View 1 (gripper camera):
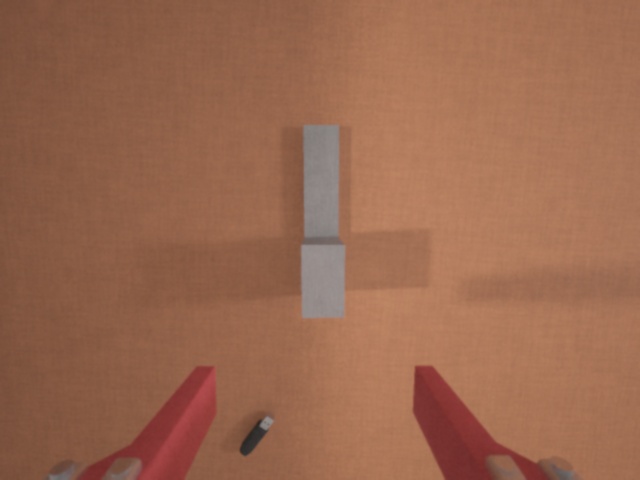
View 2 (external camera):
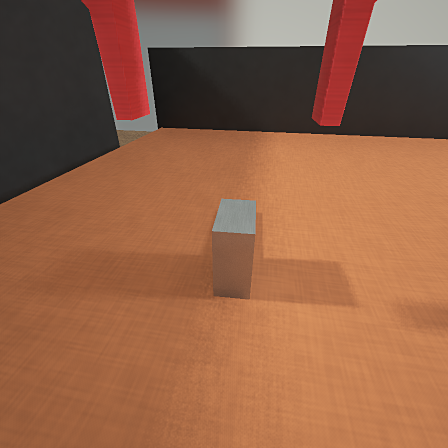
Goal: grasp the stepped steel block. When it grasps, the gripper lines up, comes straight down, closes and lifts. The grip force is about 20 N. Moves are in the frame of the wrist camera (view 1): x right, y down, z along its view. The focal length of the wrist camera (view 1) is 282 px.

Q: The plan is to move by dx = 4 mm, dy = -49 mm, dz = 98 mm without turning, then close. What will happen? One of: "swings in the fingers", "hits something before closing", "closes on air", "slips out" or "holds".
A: holds

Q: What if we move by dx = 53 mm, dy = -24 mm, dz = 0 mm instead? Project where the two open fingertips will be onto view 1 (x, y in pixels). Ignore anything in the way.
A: (335, 336) and (531, 336)

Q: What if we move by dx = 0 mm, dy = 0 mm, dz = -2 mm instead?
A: (214, 392) and (414, 391)

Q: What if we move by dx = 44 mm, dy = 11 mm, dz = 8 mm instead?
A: (315, 405) and (499, 404)
